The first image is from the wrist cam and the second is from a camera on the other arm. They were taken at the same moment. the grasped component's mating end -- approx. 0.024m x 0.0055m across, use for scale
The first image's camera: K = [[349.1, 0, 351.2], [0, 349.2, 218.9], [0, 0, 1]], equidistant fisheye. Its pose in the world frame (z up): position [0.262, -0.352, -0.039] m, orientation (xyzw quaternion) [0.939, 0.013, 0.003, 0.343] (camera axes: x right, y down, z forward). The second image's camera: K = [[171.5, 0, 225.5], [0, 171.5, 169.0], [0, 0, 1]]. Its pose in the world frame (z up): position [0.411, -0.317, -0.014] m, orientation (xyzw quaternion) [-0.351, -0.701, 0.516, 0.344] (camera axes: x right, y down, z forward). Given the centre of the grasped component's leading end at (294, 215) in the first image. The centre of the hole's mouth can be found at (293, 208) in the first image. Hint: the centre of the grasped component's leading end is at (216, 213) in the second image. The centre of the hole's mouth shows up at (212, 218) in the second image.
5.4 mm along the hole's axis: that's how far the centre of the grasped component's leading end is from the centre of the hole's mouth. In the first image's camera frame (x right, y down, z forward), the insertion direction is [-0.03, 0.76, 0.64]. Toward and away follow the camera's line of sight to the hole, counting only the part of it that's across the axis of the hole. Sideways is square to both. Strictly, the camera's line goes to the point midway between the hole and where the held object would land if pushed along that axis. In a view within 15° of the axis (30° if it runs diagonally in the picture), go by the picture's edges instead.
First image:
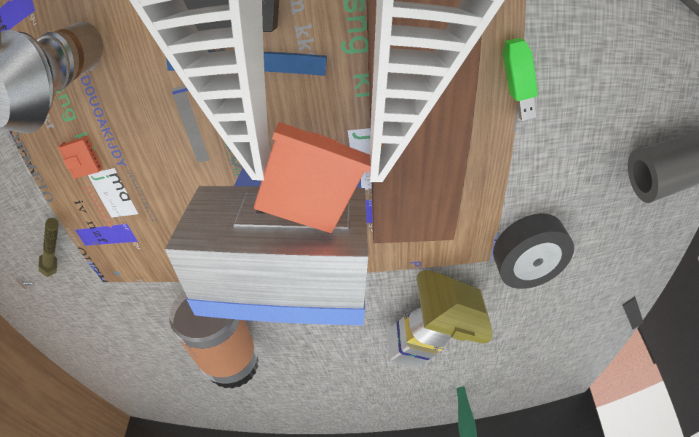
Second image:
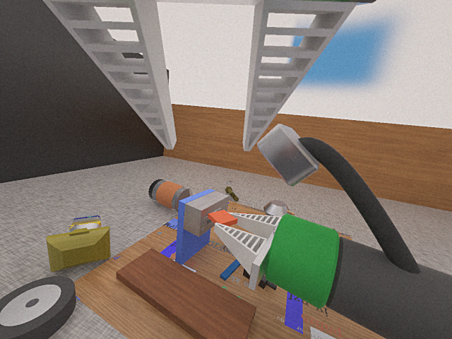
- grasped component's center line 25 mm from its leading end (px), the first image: (323, 146)
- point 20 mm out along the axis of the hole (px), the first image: (288, 154)
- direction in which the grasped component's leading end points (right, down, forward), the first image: [-0.39, 0.70, 0.60]
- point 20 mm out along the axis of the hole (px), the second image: (226, 224)
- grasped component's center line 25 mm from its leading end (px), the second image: (228, 223)
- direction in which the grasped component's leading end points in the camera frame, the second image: [-0.60, -0.25, 0.76]
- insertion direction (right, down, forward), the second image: [-0.85, -0.22, 0.48]
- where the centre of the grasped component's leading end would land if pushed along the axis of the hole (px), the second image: (212, 212)
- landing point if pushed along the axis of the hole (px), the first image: (295, 229)

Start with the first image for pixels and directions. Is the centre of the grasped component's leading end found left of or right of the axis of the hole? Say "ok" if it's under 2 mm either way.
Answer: ok

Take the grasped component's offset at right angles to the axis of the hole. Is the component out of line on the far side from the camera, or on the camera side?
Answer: On the camera side, 10.4 mm.

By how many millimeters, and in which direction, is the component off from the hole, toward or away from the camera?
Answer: 10.4 mm toward the camera

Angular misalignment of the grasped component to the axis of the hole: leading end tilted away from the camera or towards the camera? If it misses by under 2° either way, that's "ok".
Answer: away

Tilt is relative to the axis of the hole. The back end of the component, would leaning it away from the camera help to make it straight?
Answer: Yes

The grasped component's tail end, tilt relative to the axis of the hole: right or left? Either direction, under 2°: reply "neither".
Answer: right

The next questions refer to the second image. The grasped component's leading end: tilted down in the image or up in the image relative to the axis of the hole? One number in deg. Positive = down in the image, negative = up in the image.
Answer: -11

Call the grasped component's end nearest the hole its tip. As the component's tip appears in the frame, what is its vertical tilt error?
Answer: Tip tilted up
